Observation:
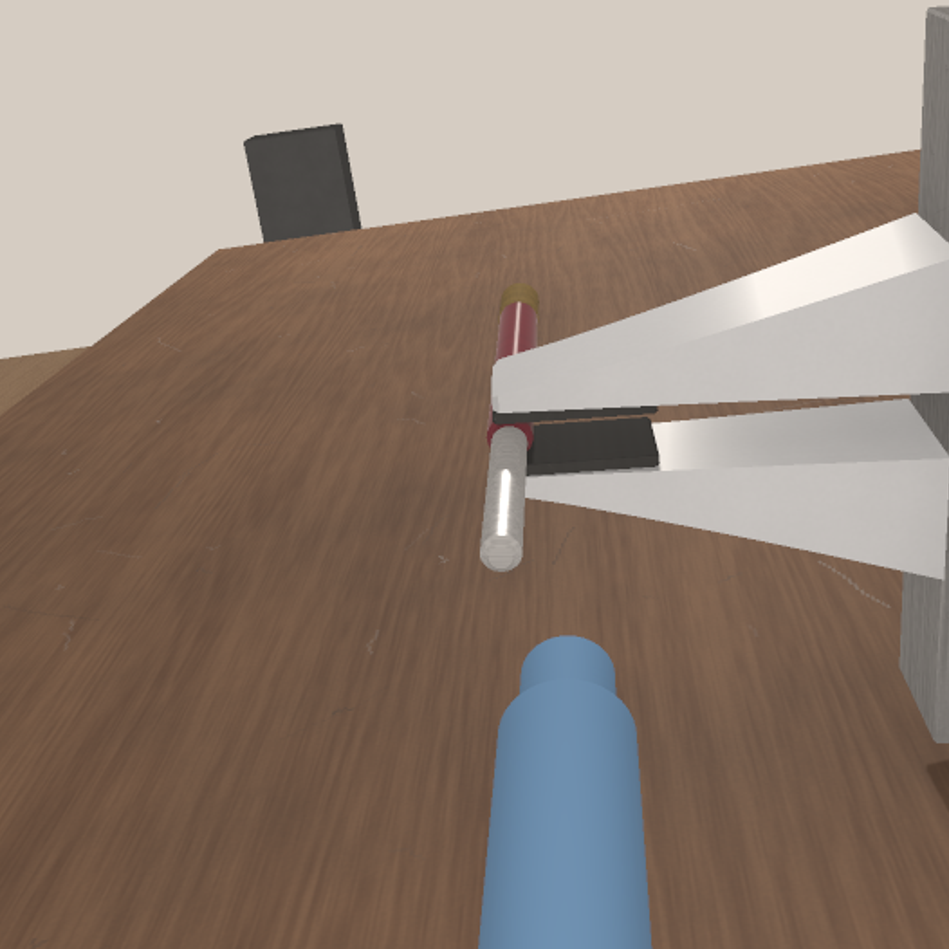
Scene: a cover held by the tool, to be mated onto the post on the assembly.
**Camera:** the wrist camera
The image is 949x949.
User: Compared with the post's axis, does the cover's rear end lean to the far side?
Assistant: no
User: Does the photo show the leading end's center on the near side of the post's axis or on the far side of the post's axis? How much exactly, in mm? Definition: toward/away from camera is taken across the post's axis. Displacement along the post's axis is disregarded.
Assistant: 3 mm to the near side
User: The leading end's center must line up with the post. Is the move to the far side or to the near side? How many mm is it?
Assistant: 3 mm to the far side
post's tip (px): x=500, y=558
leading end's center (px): x=567, y=674
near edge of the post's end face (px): x=500, y=547
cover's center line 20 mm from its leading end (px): x=566, y=816
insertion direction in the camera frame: [-0.02, -0.34, 0.94]
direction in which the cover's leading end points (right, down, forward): [0.00, -0.31, 0.95]
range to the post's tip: 15.4 cm
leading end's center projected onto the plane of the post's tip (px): x=565, y=536
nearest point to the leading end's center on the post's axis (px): x=490, y=699
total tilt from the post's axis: 2 degrees
